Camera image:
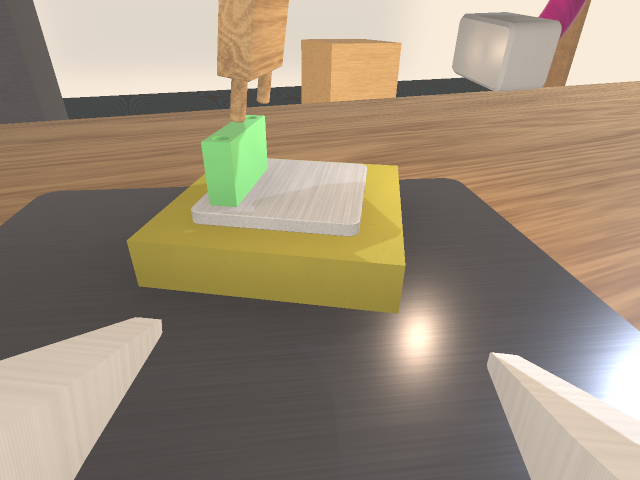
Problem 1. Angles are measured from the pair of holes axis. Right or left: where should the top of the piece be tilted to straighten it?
left
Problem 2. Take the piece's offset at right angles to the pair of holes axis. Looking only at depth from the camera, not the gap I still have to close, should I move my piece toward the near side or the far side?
Toward the far side.
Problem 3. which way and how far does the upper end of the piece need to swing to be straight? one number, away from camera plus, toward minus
+2°
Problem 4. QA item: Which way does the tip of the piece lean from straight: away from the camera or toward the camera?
The tip leans 2° away from the camera.
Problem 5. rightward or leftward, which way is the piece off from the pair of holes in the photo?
rightward
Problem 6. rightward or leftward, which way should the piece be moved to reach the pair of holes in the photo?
leftward
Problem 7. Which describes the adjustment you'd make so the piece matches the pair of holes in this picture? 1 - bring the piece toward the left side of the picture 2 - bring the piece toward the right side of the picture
1
